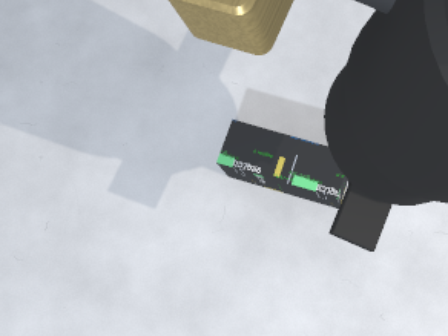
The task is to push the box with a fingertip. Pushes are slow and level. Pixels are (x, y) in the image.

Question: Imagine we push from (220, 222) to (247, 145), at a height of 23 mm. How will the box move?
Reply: It slides, and turns clockwise by about 40° (seen from above).
